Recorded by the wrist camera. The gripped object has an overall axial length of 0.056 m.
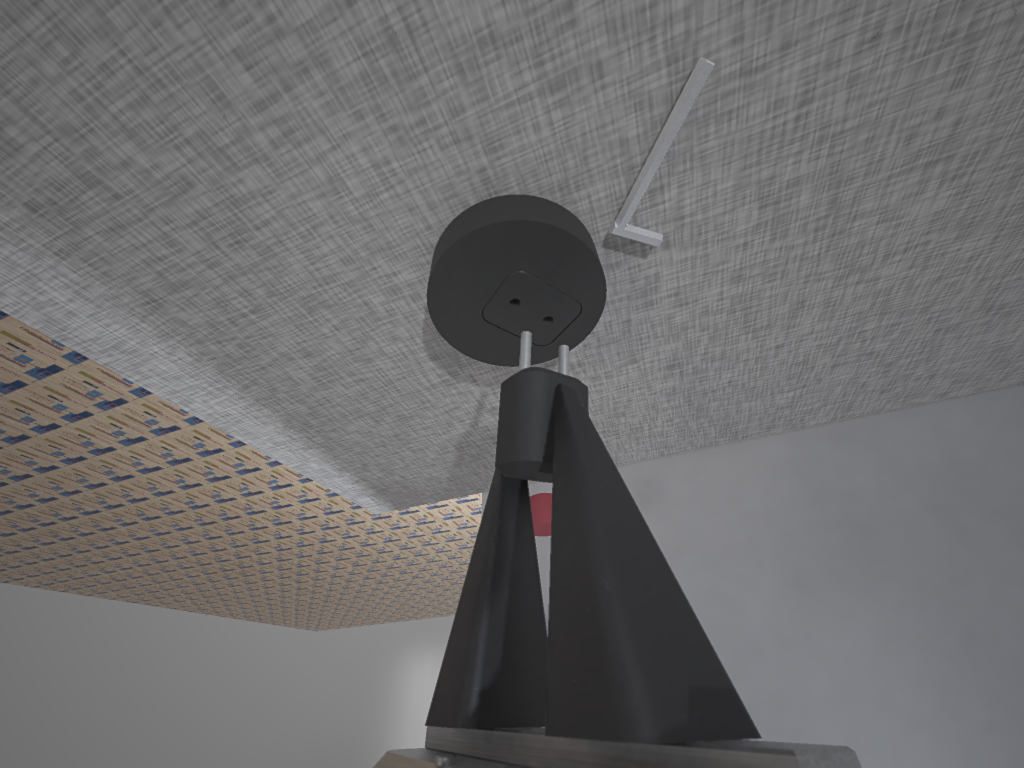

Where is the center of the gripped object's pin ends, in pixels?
(545, 339)
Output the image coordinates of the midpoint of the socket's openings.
(531, 312)
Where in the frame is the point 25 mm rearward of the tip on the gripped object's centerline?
(544, 396)
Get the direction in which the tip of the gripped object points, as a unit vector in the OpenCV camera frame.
[0.06, -0.93, 0.37]
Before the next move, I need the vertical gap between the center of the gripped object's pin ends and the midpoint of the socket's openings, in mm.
23.4
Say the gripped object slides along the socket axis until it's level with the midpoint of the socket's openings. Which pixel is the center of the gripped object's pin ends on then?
(540, 304)
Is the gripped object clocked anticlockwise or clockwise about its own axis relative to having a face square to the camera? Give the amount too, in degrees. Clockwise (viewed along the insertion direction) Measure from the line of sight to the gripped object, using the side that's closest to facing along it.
35° clockwise
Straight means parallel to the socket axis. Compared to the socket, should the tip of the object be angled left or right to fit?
Left.
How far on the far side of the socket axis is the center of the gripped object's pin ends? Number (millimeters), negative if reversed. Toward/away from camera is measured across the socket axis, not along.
-3.8
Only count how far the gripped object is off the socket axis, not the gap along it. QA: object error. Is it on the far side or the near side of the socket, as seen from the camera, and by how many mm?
Near side, 3.8 mm
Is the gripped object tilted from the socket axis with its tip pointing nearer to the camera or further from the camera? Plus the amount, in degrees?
18° nearer
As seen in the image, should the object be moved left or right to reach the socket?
Left
